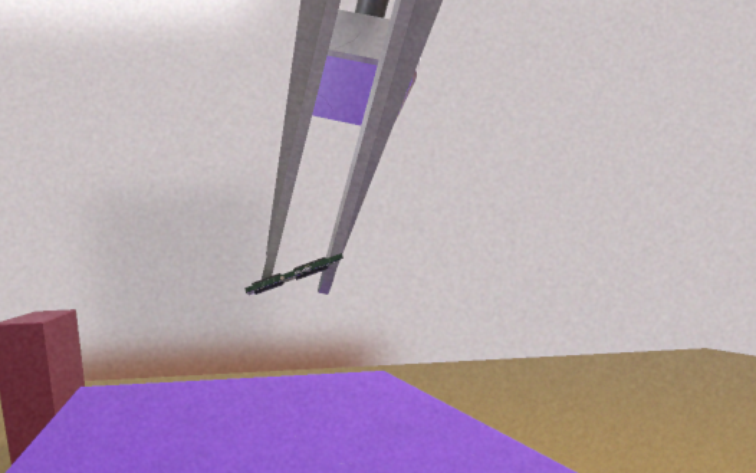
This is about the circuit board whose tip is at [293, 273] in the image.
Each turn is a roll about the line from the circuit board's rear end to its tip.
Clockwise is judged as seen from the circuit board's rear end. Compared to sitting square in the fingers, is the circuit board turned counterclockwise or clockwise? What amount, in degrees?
32° clockwise
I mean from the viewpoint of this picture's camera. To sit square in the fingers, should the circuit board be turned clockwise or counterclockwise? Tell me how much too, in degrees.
32° clockwise
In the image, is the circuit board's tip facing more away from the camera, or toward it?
Toward
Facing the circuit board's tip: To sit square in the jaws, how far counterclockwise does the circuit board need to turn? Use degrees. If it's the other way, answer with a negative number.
-32
